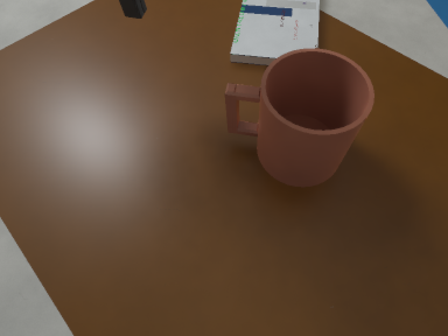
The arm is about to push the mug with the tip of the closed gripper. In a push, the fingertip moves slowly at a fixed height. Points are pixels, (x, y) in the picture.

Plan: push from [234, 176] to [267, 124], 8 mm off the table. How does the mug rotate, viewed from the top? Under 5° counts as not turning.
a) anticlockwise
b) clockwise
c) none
b

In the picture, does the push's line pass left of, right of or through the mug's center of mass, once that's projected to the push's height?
Left of it
